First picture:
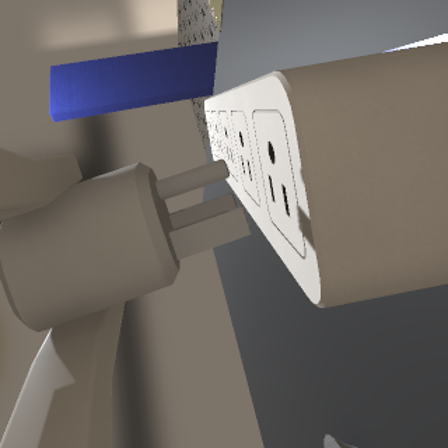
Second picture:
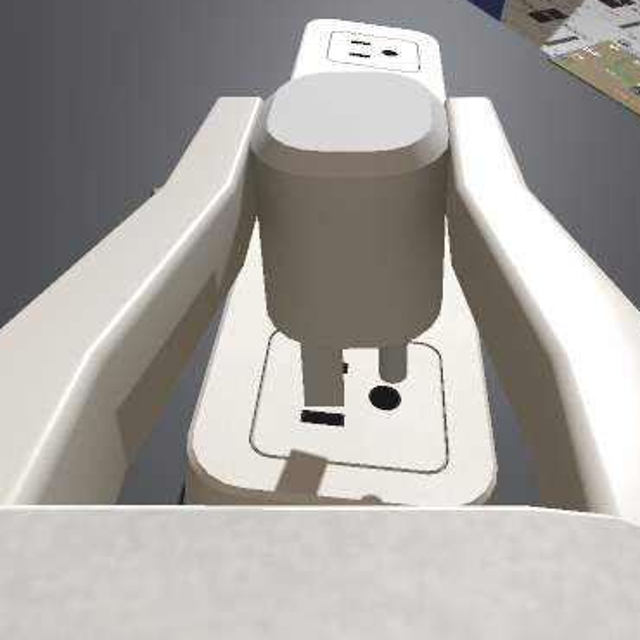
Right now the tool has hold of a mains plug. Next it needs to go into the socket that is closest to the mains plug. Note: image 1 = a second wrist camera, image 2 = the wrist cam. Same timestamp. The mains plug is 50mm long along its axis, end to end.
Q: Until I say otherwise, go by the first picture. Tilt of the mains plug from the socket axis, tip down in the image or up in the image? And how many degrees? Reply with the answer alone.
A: up, 9°
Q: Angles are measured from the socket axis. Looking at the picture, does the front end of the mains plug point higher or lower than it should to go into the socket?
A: higher
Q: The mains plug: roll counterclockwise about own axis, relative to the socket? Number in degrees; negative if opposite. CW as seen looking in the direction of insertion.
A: 0
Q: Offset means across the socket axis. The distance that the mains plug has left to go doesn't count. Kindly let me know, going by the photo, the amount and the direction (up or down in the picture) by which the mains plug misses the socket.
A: Down, 2.1 mm
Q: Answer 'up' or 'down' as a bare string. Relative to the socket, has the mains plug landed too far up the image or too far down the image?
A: down
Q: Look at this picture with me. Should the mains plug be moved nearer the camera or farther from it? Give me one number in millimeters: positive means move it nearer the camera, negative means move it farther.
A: -7.1 mm
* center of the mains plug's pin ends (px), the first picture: (234, 190)
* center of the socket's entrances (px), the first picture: (275, 174)
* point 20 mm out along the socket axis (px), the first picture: (199, 188)
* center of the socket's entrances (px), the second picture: (353, 394)
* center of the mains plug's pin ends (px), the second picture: (358, 375)
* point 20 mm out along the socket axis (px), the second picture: (367, 309)
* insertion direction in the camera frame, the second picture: [-0.15, 0.88, 0.46]
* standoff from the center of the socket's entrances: 1.19 cm
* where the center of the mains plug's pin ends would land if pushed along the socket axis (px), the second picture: (349, 425)
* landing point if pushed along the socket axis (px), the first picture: (283, 181)
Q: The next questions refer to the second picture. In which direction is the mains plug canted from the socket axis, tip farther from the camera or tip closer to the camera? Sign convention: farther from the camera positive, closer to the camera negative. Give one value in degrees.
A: 2
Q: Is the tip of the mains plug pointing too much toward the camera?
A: No
